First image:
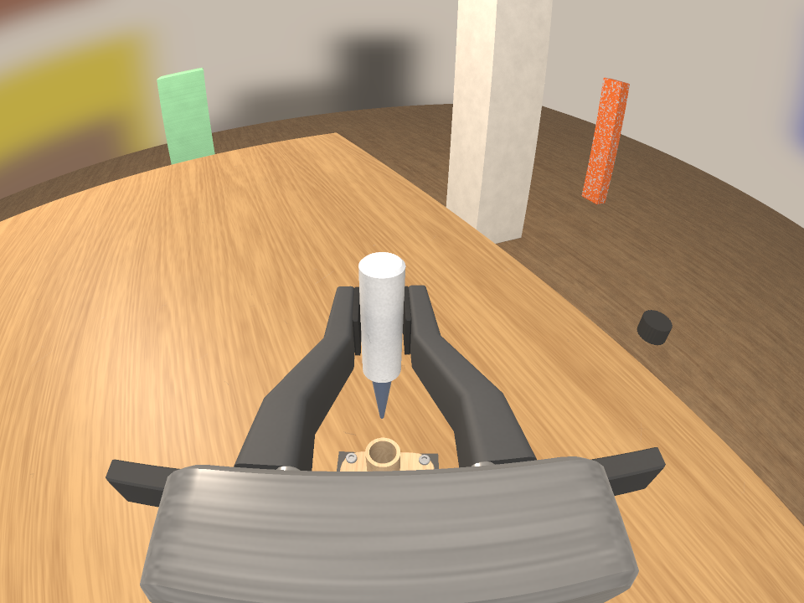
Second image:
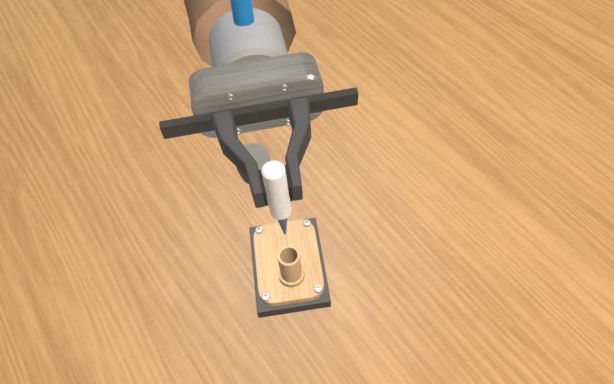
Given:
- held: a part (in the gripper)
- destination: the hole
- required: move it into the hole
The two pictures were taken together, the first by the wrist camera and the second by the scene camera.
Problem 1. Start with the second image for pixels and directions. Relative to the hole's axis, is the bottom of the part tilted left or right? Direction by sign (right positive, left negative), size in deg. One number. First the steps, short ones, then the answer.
Bottom at x=285, y=233
50 mm back along its center line: x=277, y=190
If it were straight, that would be at x=278, y=190
The difference has a component of 1.4 px left
At about 1.73 px/mm, that's 1.4 / 1.73 = 0.8 mm
Its top leans asin(0.8 / 50) = 1° that way, so its bottom points right
Answer: 1
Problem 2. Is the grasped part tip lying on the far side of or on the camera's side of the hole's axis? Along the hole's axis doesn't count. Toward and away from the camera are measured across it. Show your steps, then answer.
The second image: bottom at x=285, y=233, hole at x=288, y=255
The first image: bottom at x=382, y=417, hole at x=382, y=452
Let g be the gap along the axis, d the offset away from the second image's camera, and s the offset to the right in the second image
s ≈ -0.2 mm
In the second image it looks 14.9 mm out along the axis: 0.46 g + 0.89 d = 14.9
In the first image it looks 14.0 mm out along the axis: 0.52 g - 0.85 d + 0.05 s = 14.0
Solving: g = 29.4 mm, d = 1.5 mm
Answer: Far side
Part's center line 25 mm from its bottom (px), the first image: x=381, y=374
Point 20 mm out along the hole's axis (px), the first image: x=381, y=427
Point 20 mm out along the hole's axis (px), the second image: x=286, y=241
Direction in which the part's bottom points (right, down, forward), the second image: [0.05, 0.56, 0.82]
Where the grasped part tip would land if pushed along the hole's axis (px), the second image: x=288, y=253
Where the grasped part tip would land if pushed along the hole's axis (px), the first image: x=383, y=454
